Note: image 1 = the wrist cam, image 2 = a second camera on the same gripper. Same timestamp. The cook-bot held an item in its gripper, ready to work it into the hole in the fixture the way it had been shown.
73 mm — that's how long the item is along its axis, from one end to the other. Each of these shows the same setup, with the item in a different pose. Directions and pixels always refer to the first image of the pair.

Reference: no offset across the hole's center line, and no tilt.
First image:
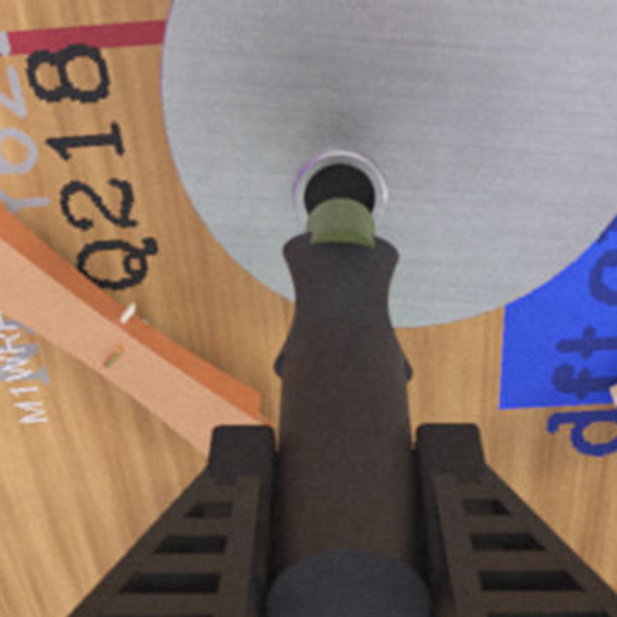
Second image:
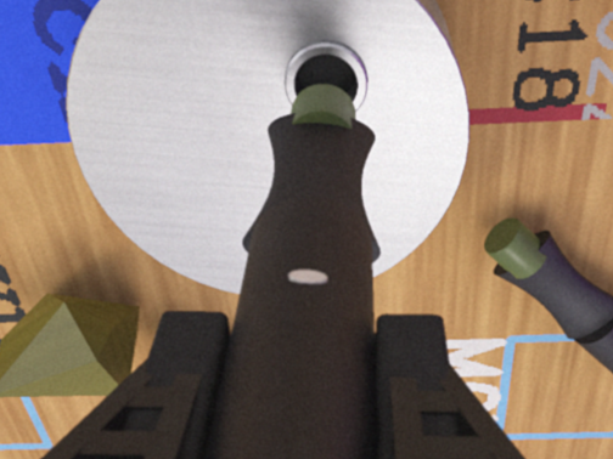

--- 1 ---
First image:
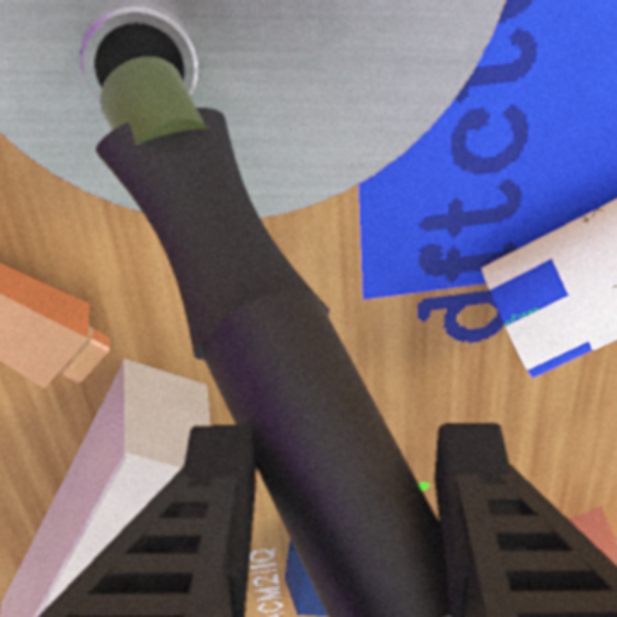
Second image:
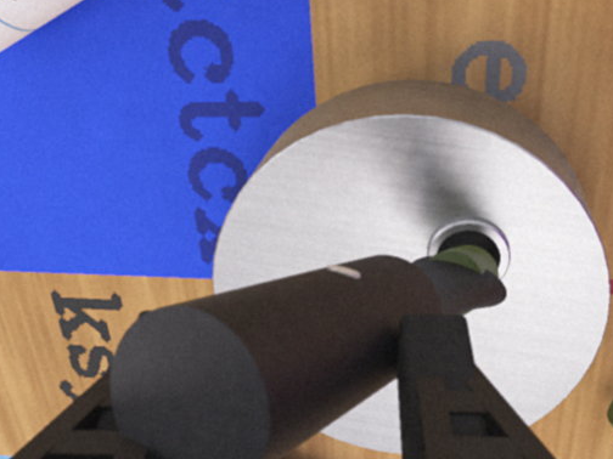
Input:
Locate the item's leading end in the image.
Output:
(139, 91)
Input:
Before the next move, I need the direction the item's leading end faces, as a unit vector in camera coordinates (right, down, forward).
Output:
[-0.43, -0.85, 0.30]

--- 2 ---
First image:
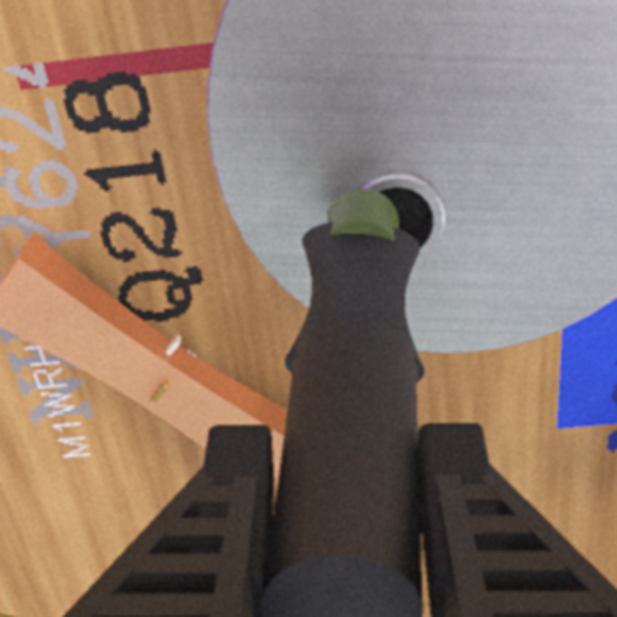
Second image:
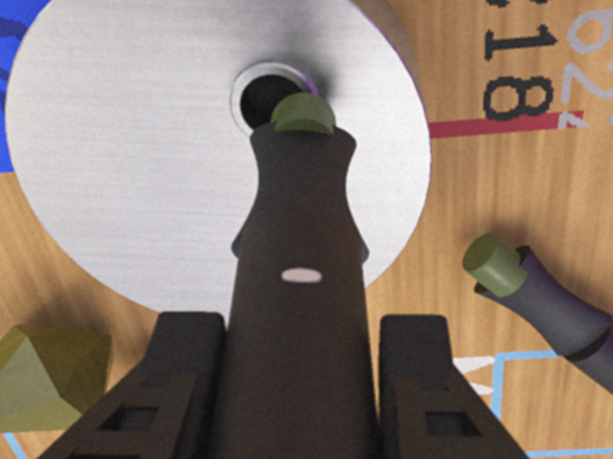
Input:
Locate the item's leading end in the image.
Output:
(362, 221)
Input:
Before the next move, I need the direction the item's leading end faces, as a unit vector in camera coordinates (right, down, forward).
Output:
[0.05, -0.68, 0.73]

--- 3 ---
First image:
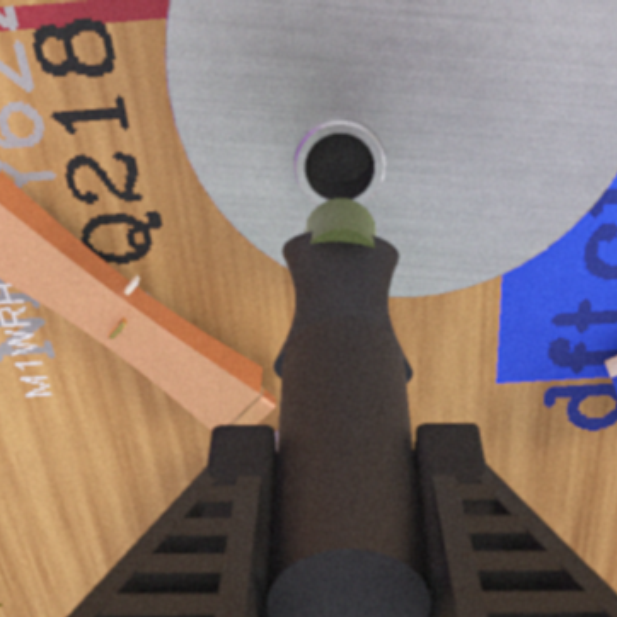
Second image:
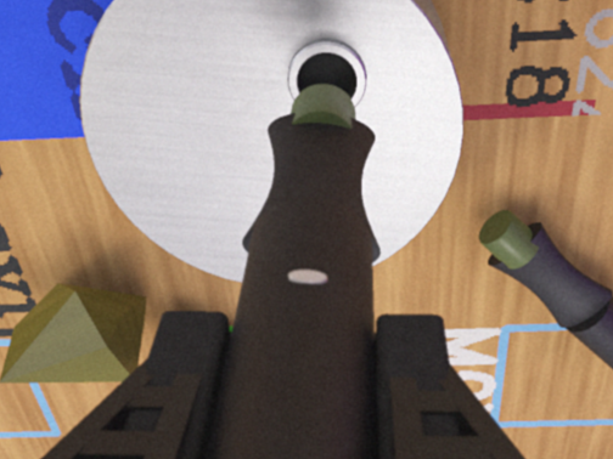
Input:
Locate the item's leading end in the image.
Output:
(340, 231)
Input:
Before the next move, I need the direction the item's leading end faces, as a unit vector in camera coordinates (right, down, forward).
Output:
[0.00, -0.66, 0.75]

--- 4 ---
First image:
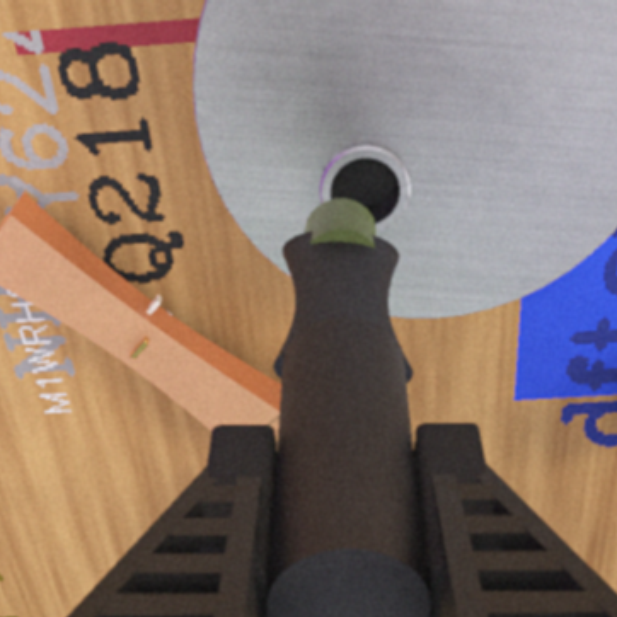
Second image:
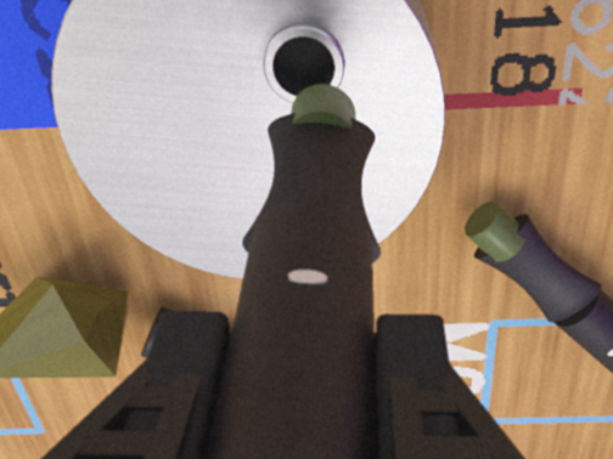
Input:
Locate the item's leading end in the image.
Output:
(340, 231)
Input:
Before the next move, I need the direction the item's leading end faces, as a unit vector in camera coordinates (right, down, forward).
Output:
[0.00, -0.66, 0.75]

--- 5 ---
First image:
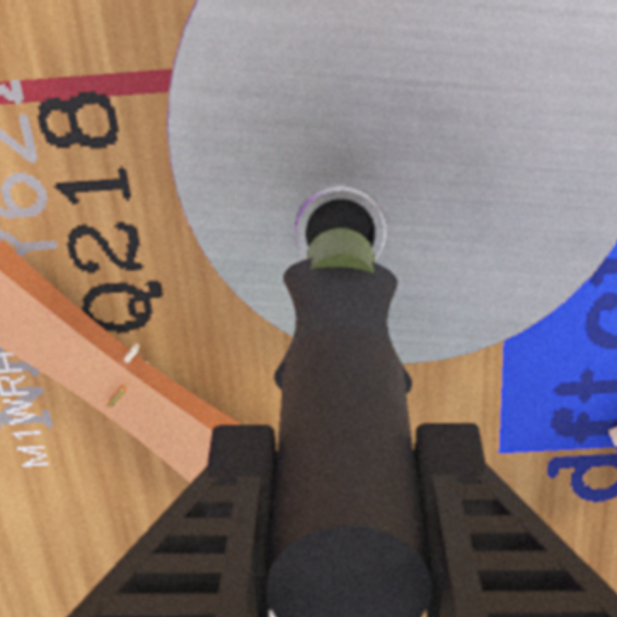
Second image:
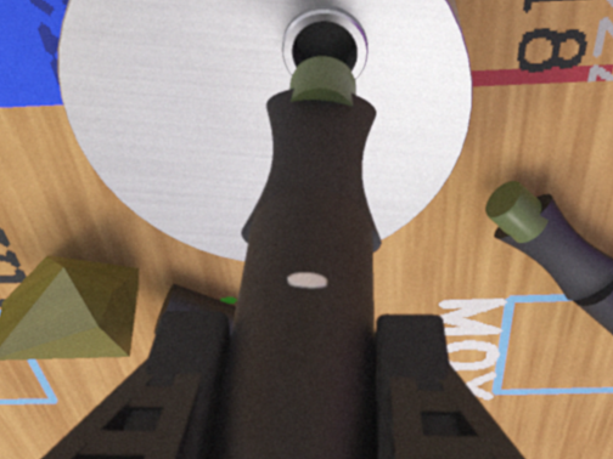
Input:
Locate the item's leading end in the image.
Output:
(340, 261)
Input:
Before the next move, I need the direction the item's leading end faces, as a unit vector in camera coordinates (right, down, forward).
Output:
[0.00, -0.59, 0.81]
